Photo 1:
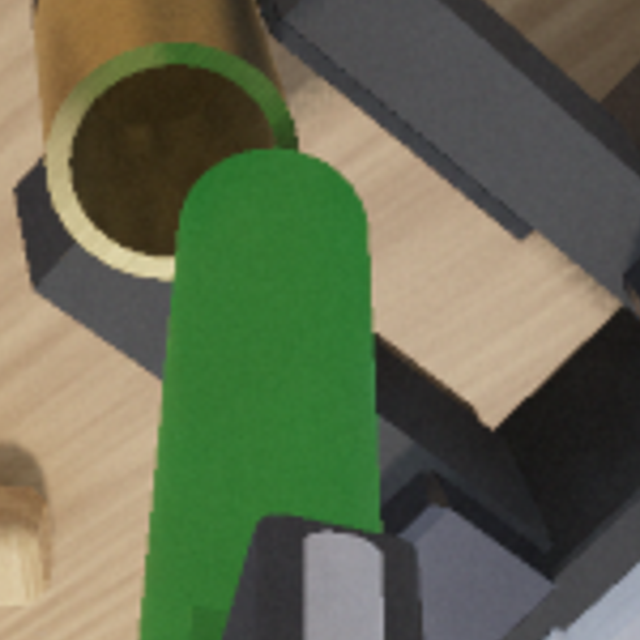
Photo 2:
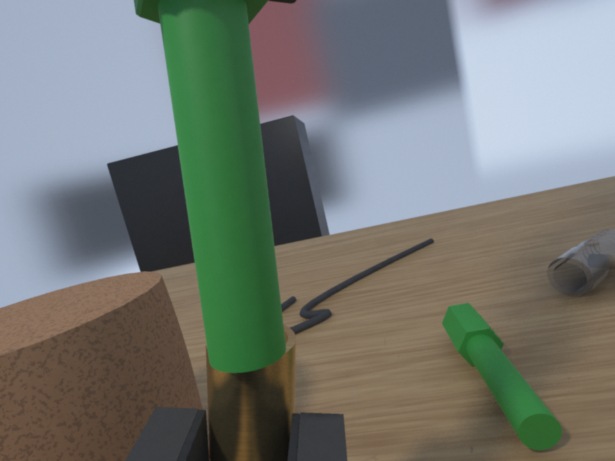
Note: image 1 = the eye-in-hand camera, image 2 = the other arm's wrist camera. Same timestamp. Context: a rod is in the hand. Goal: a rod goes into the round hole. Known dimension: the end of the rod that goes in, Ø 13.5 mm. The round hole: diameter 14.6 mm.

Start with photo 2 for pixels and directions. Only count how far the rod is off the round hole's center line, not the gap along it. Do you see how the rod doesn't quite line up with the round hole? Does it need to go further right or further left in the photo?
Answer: It needs to go further right.
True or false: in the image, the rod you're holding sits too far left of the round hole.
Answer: True
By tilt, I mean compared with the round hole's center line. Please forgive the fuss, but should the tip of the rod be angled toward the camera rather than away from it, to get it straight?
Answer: No
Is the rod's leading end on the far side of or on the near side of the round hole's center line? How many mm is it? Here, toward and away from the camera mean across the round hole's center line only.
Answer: near side, 9 mm
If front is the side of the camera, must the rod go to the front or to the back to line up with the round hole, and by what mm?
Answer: To the back, 9 mm.
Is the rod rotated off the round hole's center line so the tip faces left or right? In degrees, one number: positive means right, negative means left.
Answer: +6
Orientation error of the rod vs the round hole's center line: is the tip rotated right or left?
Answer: right
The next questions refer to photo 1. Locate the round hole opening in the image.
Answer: (173, 163)
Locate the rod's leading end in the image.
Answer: (273, 235)
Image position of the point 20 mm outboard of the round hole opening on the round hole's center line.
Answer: (199, 290)
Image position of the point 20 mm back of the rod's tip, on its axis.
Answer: (269, 382)
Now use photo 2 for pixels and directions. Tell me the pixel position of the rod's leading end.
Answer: (248, 353)
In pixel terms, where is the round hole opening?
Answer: (251, 338)
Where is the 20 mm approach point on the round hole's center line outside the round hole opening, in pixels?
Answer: (250, 240)
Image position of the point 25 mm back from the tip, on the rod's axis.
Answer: (230, 213)
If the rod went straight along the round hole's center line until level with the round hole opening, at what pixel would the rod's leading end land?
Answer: (248, 361)
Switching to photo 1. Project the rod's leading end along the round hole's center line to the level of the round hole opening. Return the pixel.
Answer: (271, 226)
